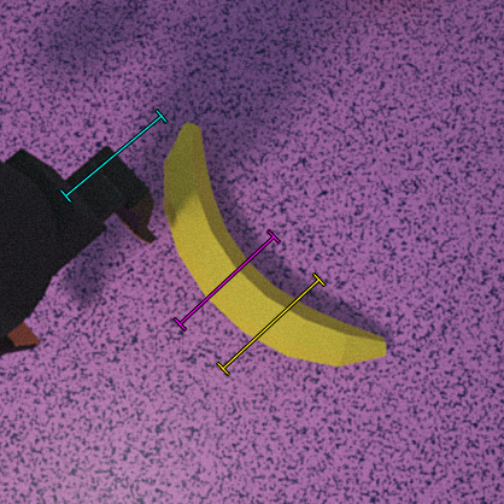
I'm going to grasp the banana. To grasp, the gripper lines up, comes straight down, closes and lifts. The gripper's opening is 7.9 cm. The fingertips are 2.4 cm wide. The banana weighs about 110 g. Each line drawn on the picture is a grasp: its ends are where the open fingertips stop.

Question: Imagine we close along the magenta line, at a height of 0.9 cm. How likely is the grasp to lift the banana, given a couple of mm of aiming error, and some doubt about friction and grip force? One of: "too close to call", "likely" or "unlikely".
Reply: likely
